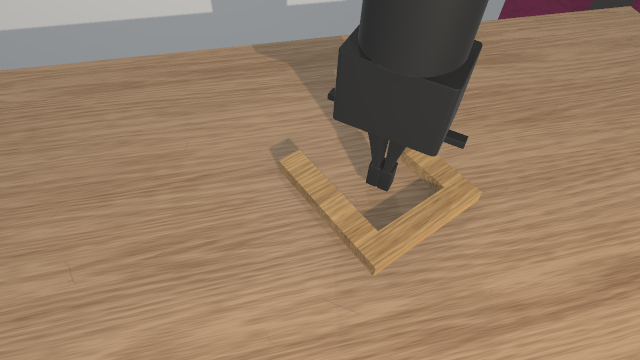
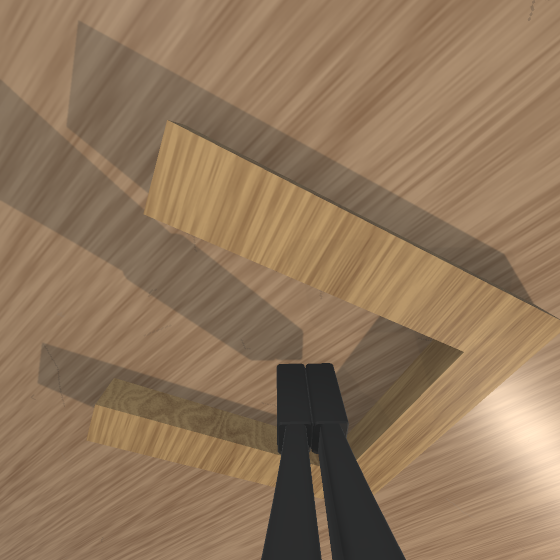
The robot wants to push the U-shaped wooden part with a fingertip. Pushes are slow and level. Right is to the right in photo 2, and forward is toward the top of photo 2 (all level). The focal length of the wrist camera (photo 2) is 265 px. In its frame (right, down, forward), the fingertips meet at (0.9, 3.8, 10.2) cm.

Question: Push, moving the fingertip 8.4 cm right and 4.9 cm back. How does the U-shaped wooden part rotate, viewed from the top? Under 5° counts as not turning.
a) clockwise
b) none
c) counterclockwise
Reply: b

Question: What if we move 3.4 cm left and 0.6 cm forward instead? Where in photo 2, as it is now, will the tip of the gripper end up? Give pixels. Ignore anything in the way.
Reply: (214, 366)
